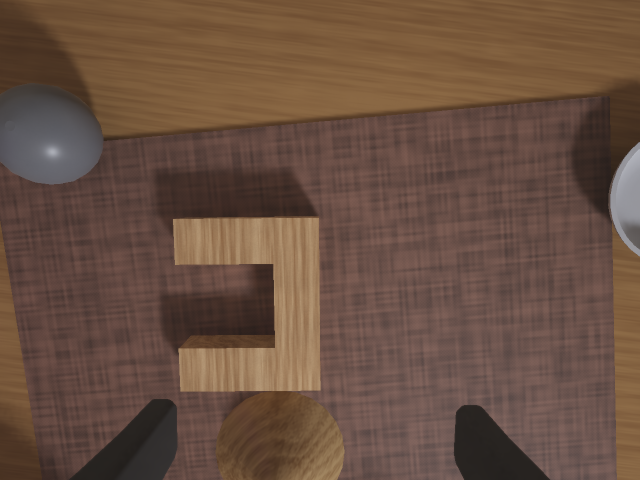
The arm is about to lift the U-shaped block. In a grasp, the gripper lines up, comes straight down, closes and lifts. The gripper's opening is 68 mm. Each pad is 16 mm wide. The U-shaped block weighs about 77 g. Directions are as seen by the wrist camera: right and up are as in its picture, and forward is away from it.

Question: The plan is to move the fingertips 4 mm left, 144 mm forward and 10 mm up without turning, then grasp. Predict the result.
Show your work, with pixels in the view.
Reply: Open fingertips: (255, 299) and (367, 301)
Their height above the table: 10 mm
Way in: clear.
The fingers overlap it by 13 mm from their tips.
Width at the pads: 26 mm
Once gripped, the pads press on it head-on.
Weight: about 77 g
Center of mass: (262, 301), 22 mm horizontally from the middle of where it's gripped
The pads can hold that.
Answer: It's held firmly, and lifts cleanly.

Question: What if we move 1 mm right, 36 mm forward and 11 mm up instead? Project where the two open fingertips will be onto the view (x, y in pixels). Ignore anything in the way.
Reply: (219, 343) and (421, 347)

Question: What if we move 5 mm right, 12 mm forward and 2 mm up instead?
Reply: (209, 397) and (455, 402)
